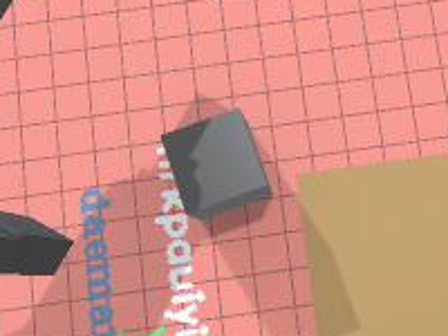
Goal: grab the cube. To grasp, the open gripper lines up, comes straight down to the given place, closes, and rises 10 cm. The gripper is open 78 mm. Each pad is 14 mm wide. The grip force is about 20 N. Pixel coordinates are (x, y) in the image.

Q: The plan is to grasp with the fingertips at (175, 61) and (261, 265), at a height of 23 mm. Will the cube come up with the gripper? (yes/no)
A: yes
